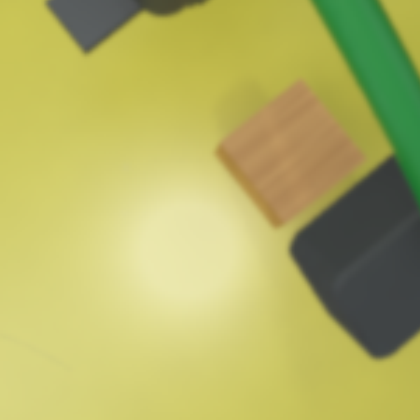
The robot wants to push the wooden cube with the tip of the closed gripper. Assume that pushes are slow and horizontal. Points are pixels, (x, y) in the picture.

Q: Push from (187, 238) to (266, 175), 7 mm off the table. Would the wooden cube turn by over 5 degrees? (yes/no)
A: no
